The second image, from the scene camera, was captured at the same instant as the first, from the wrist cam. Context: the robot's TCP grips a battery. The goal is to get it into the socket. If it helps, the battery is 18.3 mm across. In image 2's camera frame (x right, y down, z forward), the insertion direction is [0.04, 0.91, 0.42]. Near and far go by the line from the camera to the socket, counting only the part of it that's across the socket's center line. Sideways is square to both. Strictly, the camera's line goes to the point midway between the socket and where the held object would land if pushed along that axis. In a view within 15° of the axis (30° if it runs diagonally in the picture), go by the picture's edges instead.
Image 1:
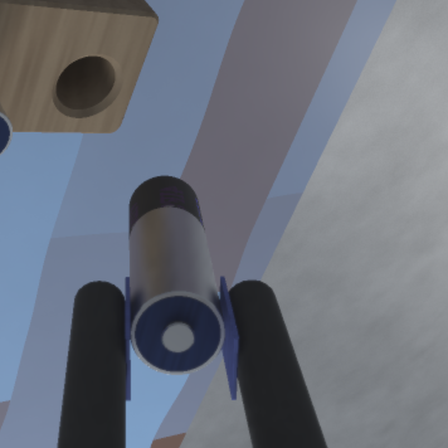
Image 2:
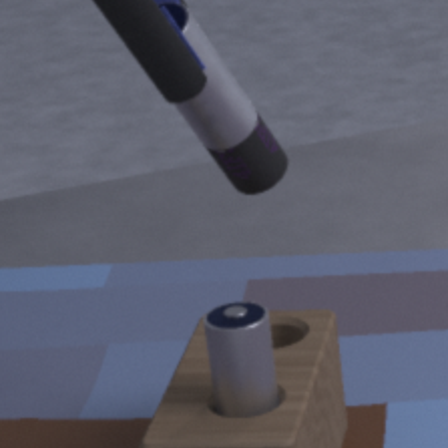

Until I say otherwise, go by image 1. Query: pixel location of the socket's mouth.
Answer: (88, 86)
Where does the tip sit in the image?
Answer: (163, 208)
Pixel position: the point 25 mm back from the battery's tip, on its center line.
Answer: (168, 248)
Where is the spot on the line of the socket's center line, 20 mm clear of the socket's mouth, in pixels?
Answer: (114, 125)
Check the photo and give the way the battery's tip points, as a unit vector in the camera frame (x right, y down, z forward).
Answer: [-0.01, -0.35, 0.94]
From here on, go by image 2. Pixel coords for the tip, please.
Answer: (260, 171)
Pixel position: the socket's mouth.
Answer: (272, 332)
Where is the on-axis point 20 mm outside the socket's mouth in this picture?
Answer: (265, 274)
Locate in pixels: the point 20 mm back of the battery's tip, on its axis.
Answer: (231, 129)
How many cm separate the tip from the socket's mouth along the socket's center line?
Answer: 5.37 cm
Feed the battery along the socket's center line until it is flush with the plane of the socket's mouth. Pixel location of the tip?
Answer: (279, 331)
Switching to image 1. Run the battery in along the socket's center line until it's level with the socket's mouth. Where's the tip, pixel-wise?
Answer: (87, 92)
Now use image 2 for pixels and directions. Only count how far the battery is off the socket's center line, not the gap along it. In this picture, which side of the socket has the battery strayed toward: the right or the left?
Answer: It has strayed toward the right.
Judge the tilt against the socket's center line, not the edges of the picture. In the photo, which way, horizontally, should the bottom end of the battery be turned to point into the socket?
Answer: Left
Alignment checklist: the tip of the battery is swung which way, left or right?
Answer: right
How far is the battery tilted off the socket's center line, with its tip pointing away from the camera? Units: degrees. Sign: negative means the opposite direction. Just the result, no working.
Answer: 25.6
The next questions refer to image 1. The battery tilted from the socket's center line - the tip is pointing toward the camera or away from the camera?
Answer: away
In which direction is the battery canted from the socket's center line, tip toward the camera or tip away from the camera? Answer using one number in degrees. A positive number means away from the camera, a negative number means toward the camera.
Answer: 30.9
